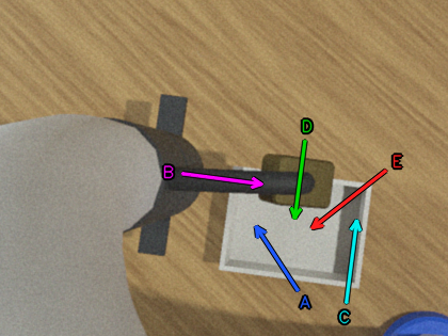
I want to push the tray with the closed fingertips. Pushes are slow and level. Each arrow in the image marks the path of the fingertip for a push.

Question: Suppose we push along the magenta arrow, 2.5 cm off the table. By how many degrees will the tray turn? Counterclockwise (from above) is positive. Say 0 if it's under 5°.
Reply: -10
